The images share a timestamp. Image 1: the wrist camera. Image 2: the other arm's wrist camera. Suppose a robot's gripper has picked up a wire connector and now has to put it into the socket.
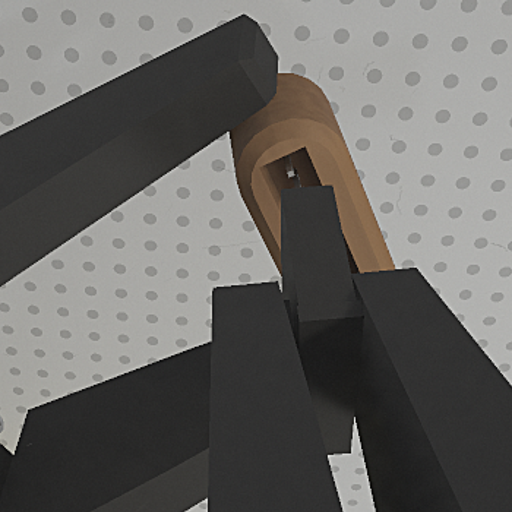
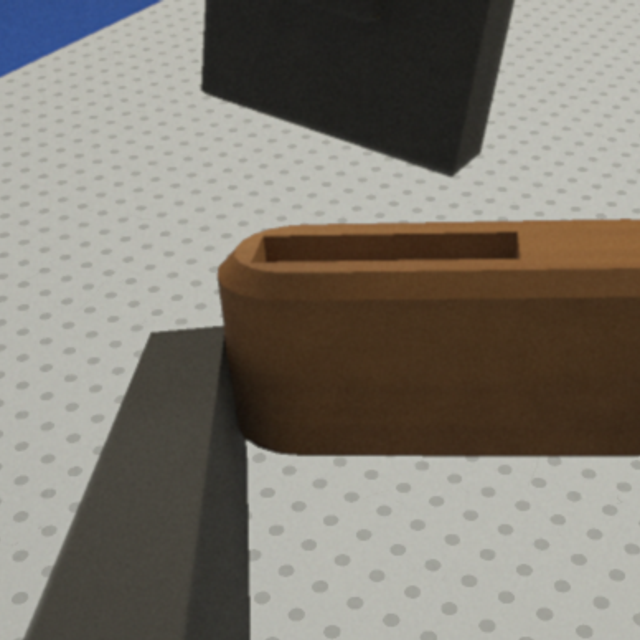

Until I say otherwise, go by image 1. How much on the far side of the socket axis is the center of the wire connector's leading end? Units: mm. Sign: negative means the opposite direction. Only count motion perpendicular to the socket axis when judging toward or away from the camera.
-3

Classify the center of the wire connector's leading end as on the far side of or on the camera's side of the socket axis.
Camera's side

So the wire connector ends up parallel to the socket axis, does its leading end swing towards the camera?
No

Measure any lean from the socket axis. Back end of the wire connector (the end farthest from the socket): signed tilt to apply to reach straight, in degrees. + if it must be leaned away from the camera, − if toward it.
-12°

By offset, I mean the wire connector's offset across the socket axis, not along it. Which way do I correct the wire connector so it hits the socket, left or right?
right

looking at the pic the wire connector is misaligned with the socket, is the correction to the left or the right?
to the right

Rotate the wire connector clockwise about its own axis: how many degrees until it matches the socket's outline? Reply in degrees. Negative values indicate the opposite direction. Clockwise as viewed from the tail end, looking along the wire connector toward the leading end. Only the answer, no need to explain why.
-21

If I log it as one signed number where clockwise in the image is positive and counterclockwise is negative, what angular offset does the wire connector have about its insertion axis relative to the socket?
21°

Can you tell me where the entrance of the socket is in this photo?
(314, 229)

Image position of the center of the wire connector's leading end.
(304, 257)

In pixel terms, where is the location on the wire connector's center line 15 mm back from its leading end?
(321, 357)

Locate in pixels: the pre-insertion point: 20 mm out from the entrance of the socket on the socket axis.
(339, 321)

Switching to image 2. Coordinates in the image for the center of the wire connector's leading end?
(339, 125)

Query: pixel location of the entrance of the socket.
(386, 246)

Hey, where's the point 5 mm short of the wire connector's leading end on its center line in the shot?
(348, 58)

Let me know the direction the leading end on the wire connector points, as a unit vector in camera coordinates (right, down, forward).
[-0.15, 0.77, 0.63]

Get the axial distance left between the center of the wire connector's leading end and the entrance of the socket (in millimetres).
10 mm

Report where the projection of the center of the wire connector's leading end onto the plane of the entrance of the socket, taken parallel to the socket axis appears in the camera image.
(347, 254)

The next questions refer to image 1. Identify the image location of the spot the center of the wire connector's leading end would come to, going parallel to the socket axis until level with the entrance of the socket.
(294, 214)
